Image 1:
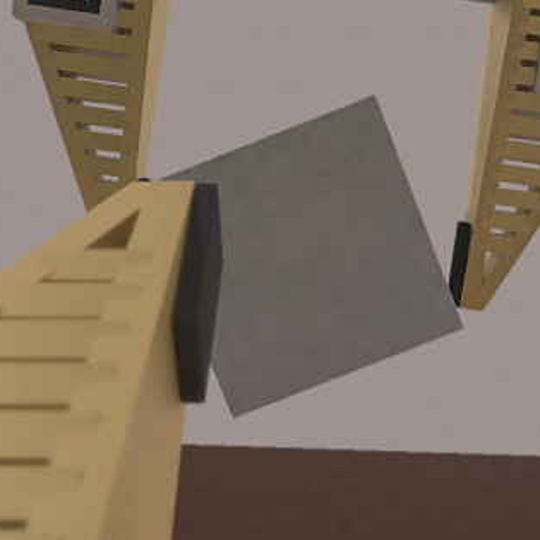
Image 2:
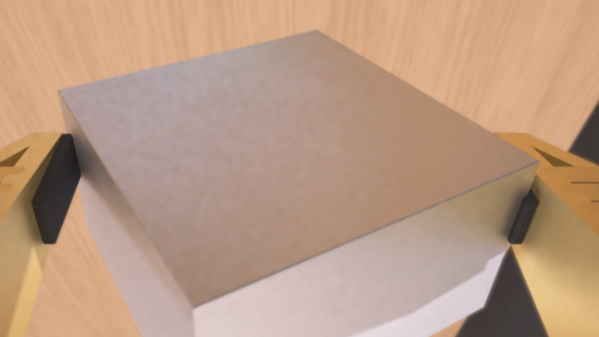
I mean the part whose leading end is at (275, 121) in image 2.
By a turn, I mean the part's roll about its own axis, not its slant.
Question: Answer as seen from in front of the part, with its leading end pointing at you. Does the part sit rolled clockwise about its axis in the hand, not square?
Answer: no
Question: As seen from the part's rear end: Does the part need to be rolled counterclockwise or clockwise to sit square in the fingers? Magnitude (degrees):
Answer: counterclockwise, 29 degrees
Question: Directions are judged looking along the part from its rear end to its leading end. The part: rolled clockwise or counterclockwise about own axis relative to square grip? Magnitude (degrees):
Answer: clockwise, 29 degrees
